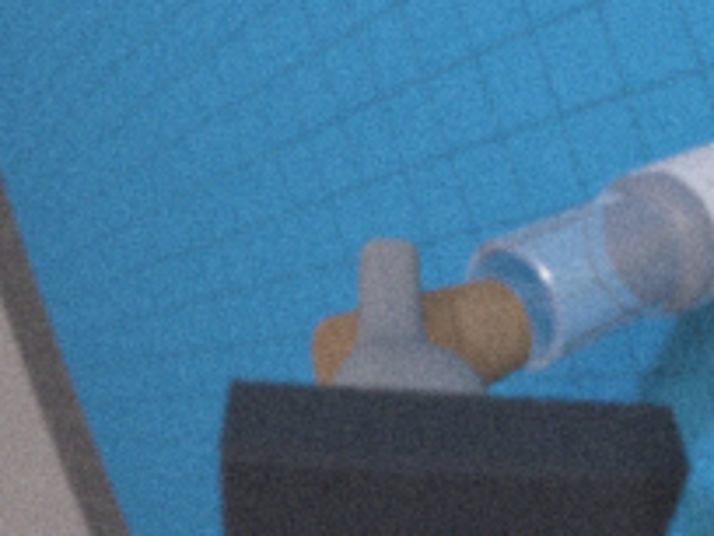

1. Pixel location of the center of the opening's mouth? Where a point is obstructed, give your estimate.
(510, 308)
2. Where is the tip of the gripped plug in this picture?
(499, 325)
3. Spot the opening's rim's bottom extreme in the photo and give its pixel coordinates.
(535, 363)
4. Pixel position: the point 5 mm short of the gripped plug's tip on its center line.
(472, 335)
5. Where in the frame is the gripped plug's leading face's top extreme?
(481, 280)
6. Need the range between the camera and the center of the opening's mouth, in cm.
14.3 cm
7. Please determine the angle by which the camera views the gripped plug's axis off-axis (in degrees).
53.8
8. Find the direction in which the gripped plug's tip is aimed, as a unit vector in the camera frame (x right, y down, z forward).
[0.82, -0.31, 0.48]
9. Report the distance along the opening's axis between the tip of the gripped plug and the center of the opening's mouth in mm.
2.0 mm
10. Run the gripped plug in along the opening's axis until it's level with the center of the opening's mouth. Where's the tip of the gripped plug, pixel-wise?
(509, 320)
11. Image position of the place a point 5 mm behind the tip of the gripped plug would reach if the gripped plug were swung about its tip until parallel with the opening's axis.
(473, 337)
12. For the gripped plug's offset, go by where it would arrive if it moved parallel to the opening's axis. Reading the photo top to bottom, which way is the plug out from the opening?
Toward the bottom
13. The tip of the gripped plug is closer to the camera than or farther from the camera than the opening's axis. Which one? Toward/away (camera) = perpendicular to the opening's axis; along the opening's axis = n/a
Farther
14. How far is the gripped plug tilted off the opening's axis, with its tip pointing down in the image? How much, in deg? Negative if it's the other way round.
3.0
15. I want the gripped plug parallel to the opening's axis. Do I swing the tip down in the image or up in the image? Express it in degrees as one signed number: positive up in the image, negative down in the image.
3.0
